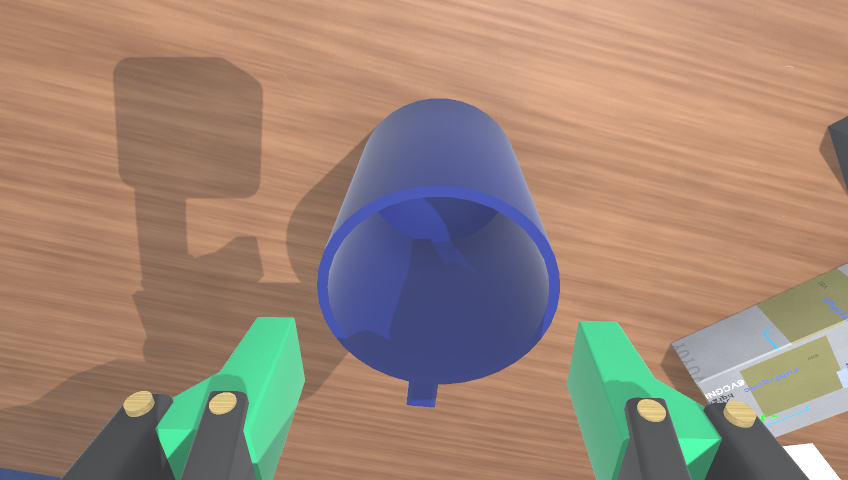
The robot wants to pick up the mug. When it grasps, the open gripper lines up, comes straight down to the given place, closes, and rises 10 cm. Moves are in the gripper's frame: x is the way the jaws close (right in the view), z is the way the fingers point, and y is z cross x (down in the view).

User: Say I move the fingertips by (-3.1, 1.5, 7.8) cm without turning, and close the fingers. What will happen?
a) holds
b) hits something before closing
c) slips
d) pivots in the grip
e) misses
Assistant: a
